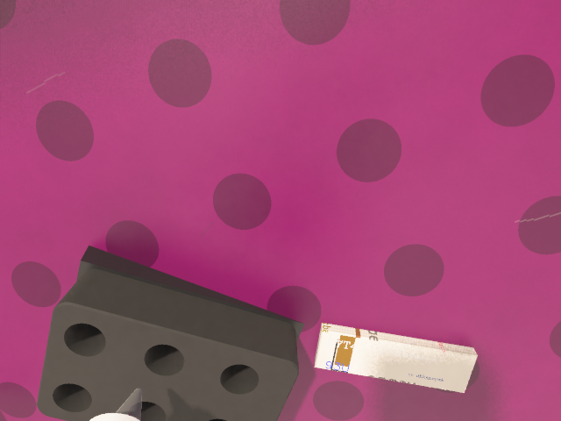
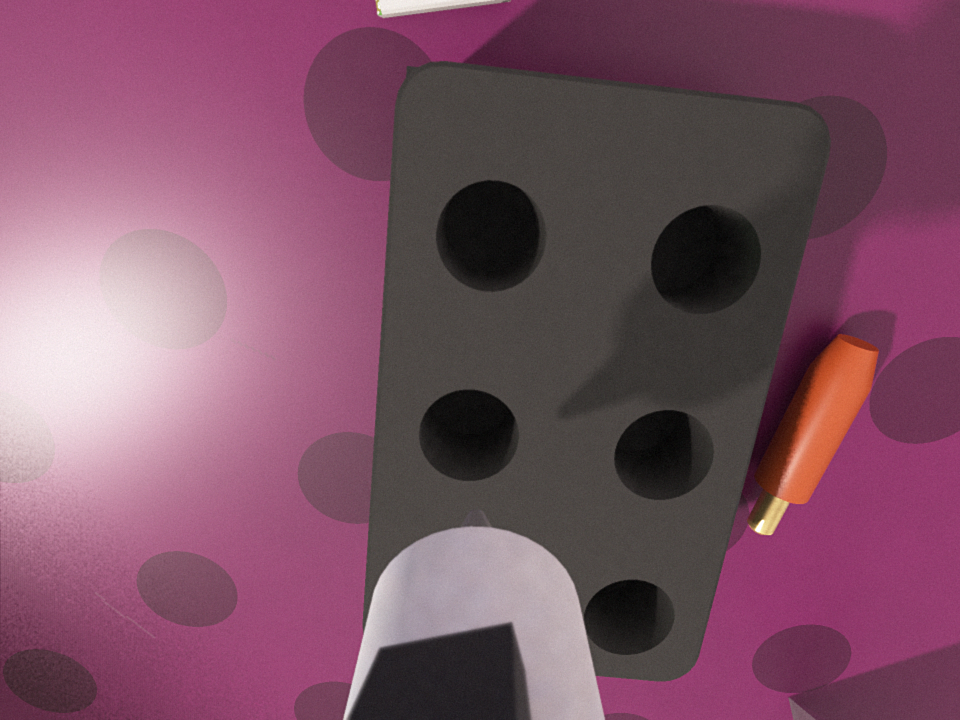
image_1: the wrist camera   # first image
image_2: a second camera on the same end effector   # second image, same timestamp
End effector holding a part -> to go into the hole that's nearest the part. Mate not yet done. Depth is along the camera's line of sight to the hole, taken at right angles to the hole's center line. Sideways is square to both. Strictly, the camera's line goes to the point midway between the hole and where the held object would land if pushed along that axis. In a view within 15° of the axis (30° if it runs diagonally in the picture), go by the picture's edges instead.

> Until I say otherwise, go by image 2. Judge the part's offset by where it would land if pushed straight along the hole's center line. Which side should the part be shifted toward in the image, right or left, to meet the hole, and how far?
Left, 1.4 mm
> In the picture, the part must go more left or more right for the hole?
More left
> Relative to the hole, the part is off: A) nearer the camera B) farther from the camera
B
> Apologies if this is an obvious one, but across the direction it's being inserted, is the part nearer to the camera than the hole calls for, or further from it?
further
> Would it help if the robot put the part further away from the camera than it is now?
No
